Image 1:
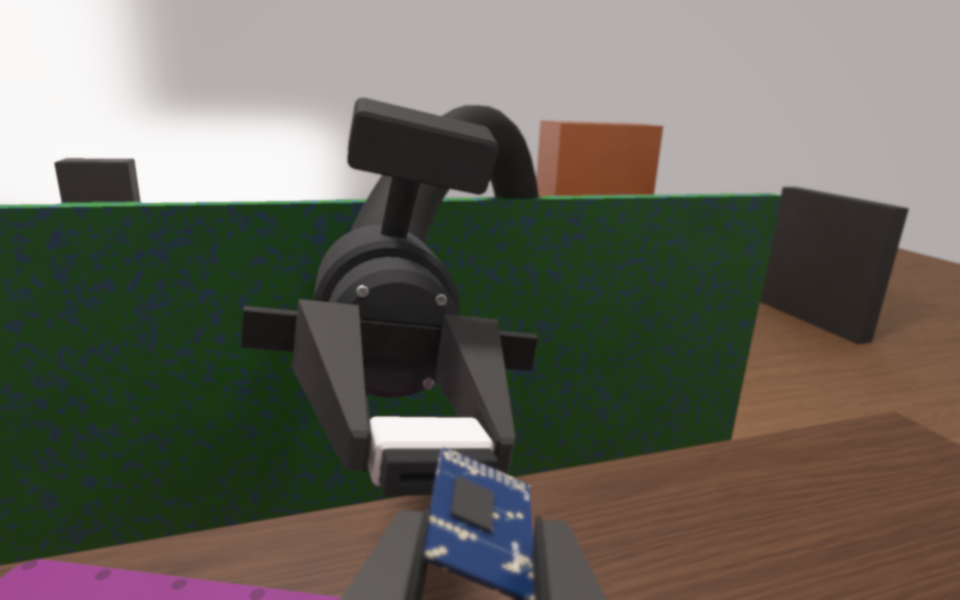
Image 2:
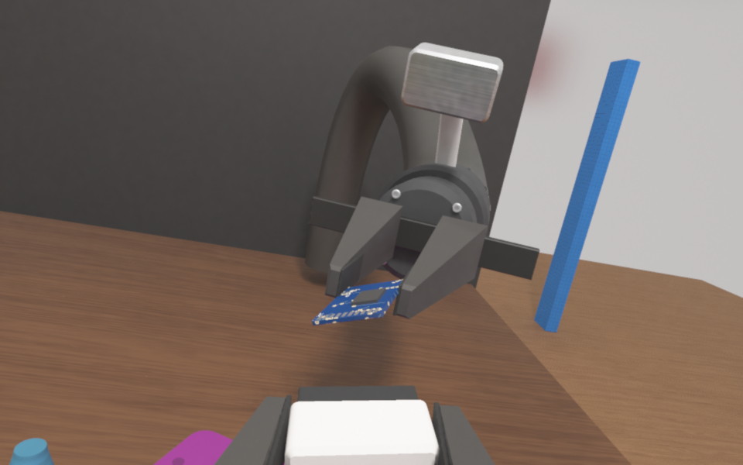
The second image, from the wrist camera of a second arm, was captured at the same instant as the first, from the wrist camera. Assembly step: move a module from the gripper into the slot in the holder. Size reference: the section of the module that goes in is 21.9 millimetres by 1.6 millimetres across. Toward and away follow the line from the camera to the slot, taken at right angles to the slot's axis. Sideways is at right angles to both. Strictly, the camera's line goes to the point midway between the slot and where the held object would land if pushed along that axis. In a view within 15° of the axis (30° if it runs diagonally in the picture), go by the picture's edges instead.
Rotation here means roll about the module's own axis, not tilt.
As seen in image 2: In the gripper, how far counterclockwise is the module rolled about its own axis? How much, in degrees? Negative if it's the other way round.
24

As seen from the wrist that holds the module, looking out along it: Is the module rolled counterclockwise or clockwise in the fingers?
clockwise

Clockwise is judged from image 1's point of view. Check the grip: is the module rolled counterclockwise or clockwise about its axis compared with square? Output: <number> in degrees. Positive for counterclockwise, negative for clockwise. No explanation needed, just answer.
-24

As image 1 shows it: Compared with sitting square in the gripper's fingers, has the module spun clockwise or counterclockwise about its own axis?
clockwise

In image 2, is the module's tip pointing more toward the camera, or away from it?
toward
